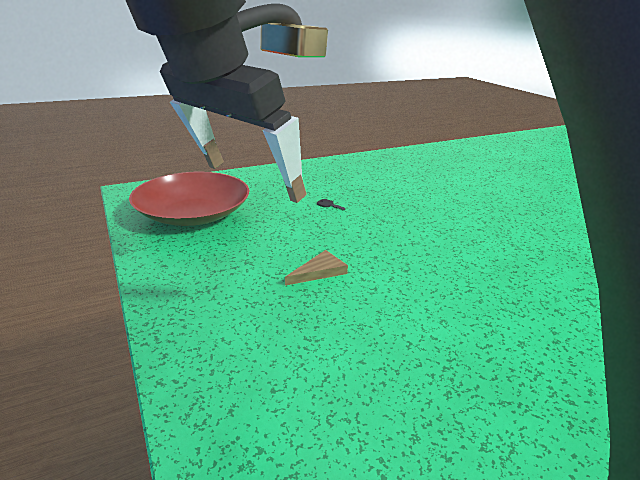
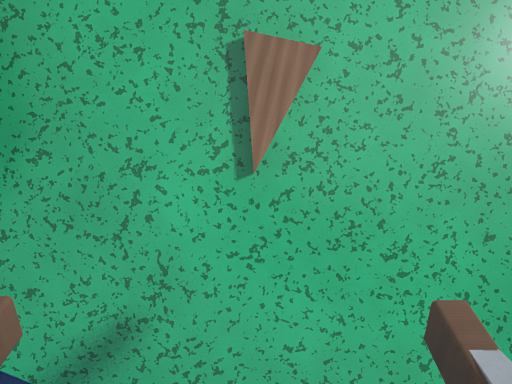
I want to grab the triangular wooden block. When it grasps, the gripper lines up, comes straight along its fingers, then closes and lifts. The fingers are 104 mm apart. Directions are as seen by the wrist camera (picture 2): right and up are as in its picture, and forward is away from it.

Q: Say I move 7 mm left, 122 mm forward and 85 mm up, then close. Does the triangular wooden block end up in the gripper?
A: Yes

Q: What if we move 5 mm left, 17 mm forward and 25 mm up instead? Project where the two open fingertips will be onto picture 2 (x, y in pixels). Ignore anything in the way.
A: [34, 216] and [384, 218]

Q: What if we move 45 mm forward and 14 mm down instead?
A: [88, 318] and [376, 321]

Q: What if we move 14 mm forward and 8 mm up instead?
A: [44, 273] and [405, 276]
